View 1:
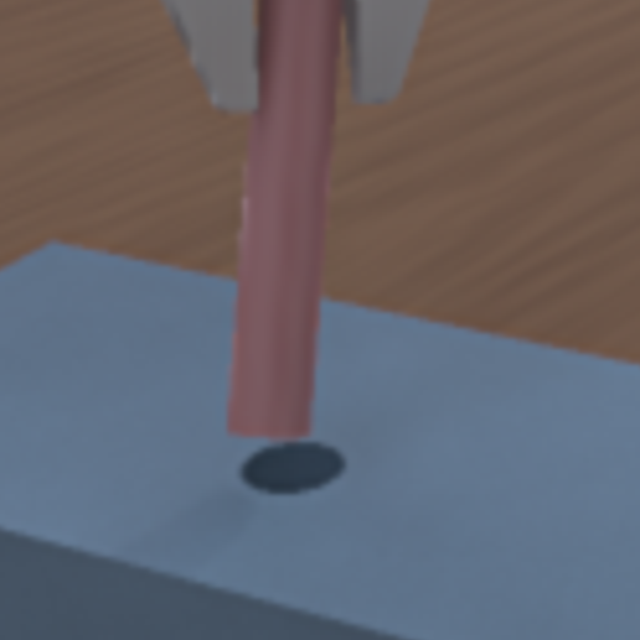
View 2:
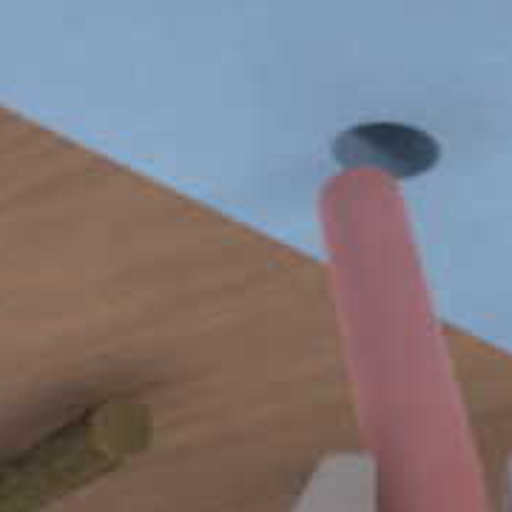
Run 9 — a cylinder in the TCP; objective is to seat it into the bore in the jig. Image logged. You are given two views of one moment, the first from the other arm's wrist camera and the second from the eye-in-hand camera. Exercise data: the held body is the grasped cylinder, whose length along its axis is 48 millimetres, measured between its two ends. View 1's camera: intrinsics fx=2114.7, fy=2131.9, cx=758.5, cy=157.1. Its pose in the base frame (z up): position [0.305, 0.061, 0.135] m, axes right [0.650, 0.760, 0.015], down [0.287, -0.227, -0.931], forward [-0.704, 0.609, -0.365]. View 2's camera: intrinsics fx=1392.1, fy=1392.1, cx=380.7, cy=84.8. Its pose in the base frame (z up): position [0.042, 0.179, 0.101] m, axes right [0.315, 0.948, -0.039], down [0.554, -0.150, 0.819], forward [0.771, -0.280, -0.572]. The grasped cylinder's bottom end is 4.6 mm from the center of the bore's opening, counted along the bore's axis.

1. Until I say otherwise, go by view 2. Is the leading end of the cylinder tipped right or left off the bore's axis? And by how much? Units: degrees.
Left, 11 degrees
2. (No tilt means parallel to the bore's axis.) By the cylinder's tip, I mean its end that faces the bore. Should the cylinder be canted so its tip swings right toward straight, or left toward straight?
Right
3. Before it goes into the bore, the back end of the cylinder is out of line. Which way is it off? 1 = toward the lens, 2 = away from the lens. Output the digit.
1
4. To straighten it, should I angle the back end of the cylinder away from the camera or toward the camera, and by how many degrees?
Away from the camera, 21 degrees
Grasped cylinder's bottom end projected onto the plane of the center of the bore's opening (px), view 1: [271, 476]
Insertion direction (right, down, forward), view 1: [-0.02, 0.93, 0.37]
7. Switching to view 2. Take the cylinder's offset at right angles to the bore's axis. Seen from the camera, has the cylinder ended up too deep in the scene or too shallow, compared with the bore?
Too deep
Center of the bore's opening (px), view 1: [292, 467]
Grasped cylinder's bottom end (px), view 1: [268, 433]
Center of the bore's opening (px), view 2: [385, 152]
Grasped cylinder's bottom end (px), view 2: [359, 200]
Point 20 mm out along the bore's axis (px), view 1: [278, 274]
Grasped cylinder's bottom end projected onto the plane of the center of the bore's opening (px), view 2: [362, 157]
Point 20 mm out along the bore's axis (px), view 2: [376, 358]
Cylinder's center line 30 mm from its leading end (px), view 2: [422, 464]
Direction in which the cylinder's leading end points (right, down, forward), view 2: [-0.16, -0.56, 0.81]
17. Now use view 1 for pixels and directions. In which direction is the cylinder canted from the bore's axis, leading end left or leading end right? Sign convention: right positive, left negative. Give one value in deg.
-9
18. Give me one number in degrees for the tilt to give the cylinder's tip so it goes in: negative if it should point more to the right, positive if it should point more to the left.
-9°
